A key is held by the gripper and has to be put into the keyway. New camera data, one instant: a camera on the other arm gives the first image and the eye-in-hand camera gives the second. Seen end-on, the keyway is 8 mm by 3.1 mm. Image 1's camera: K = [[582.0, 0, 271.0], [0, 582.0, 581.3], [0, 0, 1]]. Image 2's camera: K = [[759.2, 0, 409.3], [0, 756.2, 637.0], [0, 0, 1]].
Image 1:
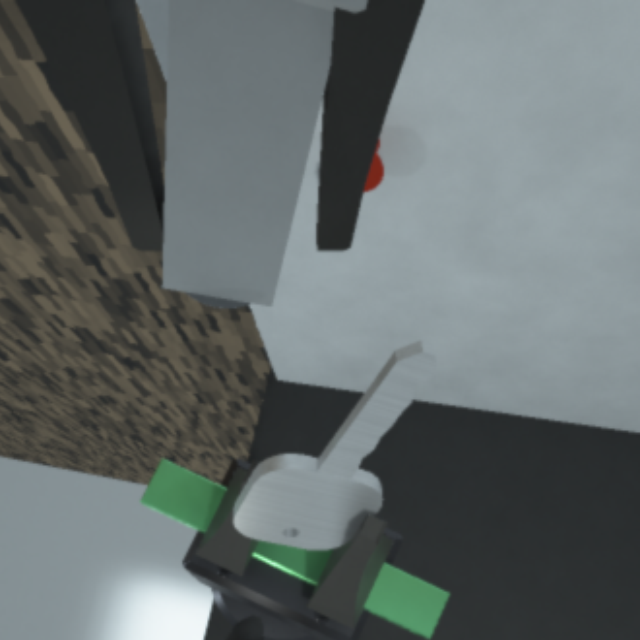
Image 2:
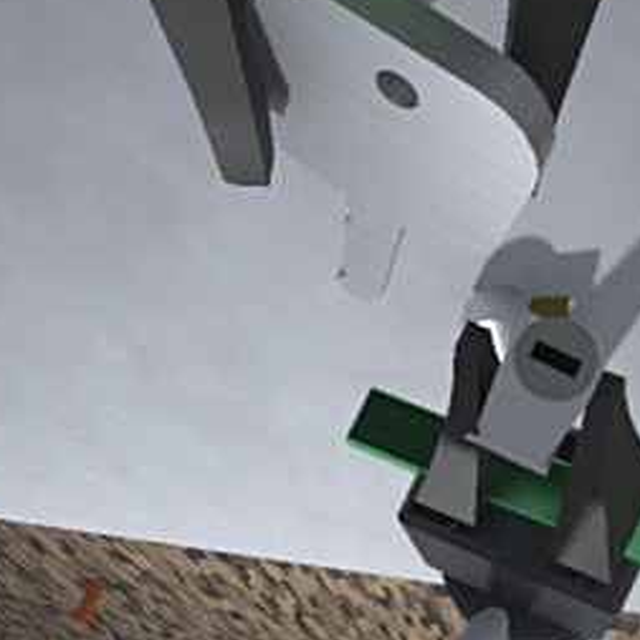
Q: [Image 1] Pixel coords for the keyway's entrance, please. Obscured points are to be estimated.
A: [219, 270]

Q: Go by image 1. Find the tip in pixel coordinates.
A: [428, 348]

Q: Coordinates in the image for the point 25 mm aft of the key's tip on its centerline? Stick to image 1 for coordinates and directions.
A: [349, 450]

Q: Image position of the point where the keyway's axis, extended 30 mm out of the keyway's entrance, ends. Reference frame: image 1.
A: [202, 408]

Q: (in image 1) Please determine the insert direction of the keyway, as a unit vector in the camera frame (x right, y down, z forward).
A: [0.19, -0.36, -0.91]

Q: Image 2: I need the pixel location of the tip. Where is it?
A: [358, 289]

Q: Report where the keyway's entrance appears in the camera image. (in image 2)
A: [555, 359]

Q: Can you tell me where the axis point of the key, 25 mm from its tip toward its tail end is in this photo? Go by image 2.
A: [374, 217]

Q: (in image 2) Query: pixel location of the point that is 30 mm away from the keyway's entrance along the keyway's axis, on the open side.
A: [612, 254]

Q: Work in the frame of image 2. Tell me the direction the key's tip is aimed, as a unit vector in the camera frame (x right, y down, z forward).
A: [-0.14, -0.12, 0.98]

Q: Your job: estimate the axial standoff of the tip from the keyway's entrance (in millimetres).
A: 2.7

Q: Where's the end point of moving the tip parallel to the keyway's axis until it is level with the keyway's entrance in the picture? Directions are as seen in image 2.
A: [359, 297]

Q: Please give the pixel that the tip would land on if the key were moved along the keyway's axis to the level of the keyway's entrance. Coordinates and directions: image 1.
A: [436, 334]

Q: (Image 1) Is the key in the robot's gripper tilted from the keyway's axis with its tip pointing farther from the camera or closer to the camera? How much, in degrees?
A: 7 deg farther

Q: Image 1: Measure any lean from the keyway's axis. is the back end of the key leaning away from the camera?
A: no

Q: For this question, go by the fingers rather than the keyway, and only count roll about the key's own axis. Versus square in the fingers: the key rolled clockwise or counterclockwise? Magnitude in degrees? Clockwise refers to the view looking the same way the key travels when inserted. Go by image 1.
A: 23 deg clockwise

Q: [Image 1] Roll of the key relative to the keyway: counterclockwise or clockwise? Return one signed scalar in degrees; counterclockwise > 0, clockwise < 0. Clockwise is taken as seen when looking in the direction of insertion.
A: 0

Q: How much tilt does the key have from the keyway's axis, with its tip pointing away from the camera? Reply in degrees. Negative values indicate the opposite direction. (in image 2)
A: 7

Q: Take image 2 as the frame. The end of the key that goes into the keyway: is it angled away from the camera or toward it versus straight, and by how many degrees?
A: Away from the camera, 7°
